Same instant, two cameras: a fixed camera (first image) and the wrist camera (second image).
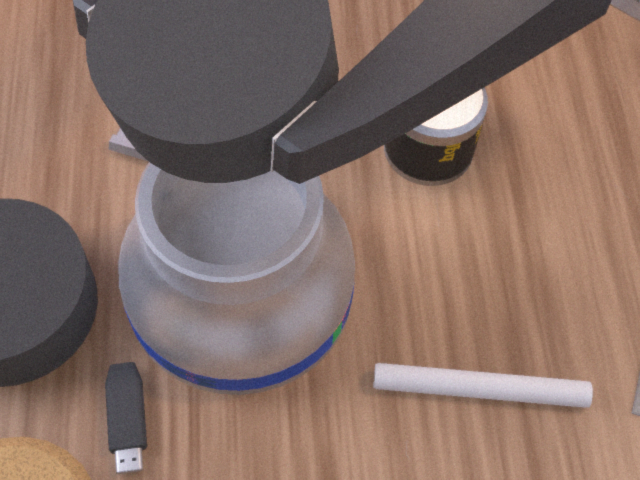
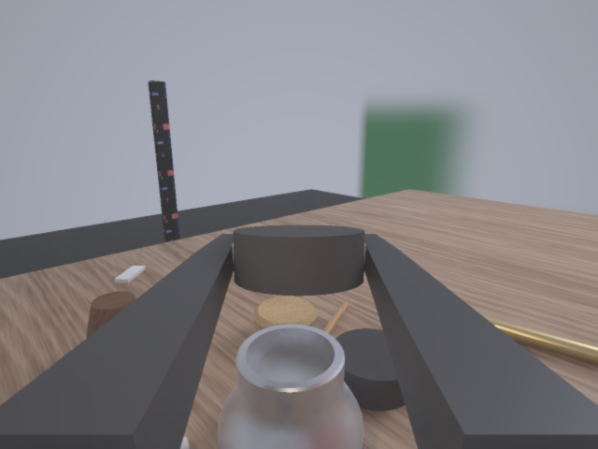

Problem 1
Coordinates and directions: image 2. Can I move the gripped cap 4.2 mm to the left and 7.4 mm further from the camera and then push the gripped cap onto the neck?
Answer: Not yet. Swing the gripped cap's tail end 11° nearer to the camera, pivoting on its lower end. Then make that move, and slide it straight on.
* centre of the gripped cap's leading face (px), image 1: (225, 78)
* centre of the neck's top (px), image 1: (229, 196)
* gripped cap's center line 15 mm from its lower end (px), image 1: (213, 47)
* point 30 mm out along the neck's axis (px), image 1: (222, 136)
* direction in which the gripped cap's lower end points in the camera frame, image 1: [0.10, 0.34, 0.93]
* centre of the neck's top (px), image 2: (290, 351)
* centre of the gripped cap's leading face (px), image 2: (299, 278)
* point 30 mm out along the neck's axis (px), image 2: (290, 297)
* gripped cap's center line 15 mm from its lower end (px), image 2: (298, 245)
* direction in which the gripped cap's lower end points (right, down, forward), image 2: [0.00, 1.00, 0.08]
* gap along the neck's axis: 43.0 mm
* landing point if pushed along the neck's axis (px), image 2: (299, 361)
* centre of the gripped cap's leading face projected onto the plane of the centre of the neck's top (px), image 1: (234, 171)
